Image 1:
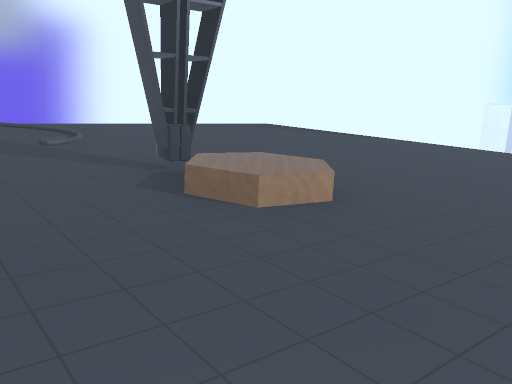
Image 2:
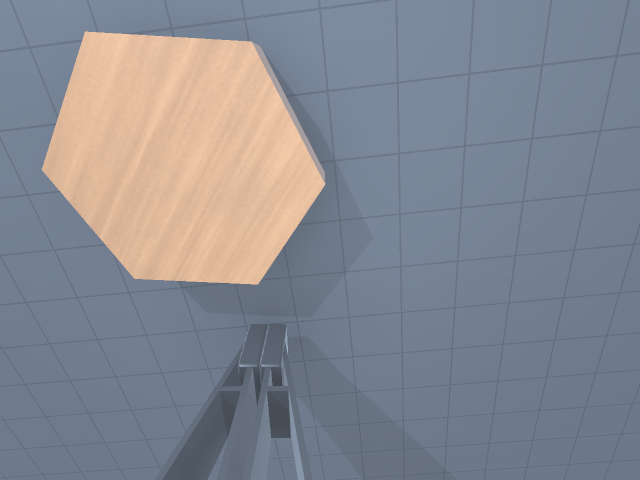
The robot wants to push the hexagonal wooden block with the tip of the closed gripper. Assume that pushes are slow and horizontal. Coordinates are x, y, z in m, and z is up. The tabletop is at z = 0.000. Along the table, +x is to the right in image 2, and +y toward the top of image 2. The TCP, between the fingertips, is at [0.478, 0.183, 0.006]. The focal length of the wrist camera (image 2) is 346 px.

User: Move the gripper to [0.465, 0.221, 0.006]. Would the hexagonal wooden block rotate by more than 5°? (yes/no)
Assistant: no

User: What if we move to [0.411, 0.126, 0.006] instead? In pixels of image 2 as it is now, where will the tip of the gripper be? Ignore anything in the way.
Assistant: [114, 454]

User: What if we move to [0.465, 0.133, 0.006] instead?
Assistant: [244, 442]

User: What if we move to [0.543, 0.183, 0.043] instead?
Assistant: [515, 454]

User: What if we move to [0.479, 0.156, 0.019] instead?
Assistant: [273, 436]
